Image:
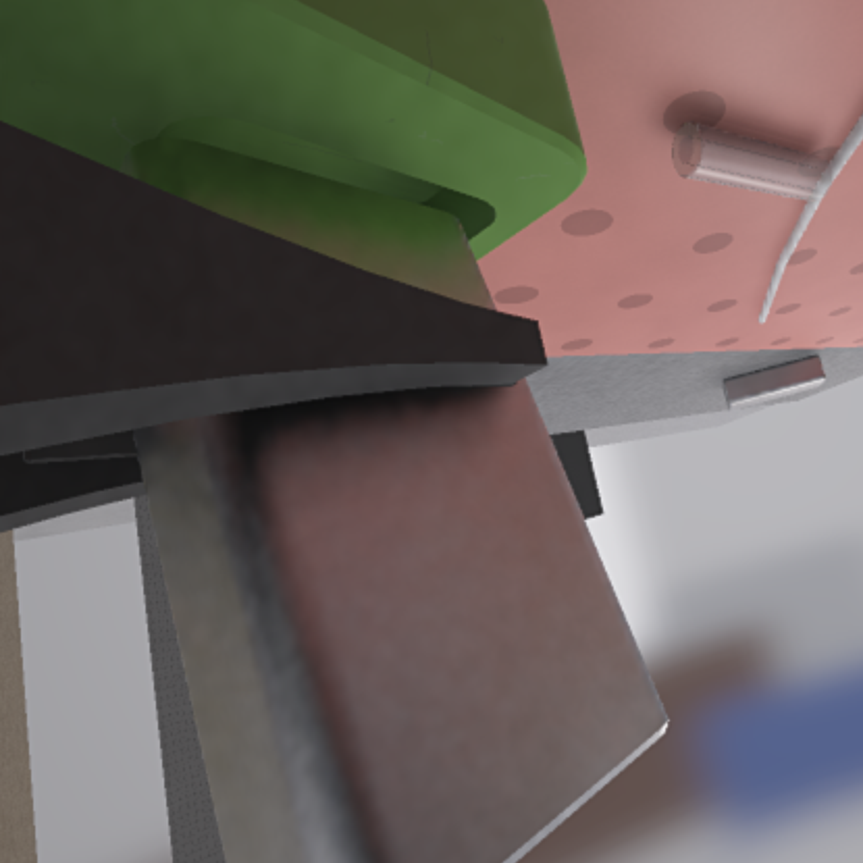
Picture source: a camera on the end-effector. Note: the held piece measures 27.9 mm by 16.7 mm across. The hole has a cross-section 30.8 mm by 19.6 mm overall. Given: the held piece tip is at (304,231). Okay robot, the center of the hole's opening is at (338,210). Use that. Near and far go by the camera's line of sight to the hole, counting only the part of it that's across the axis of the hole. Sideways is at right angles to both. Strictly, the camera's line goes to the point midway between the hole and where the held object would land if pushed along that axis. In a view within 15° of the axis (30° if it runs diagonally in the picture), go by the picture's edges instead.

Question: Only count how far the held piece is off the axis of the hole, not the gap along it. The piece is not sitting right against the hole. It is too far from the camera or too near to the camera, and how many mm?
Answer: Too near to the camera, by 2 mm.

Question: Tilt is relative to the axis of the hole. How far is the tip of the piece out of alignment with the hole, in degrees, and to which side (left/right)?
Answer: 6 degrees, left

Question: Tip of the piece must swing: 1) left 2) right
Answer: 2

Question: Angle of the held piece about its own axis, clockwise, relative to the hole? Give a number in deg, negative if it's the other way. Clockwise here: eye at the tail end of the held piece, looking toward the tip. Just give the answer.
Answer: 0

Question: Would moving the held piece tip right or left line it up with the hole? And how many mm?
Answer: Right, 3 mm

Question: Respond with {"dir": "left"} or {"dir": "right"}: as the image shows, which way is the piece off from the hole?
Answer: {"dir": "left"}

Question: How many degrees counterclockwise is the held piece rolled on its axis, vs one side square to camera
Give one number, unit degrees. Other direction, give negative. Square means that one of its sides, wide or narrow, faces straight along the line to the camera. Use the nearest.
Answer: -30

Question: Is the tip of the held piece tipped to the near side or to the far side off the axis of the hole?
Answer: Far side

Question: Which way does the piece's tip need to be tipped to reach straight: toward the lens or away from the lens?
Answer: Toward the lens, by 11°.
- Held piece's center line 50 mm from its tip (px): (463,709)
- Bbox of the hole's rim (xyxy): [106, 99, 512, 272]
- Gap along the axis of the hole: 4 mm
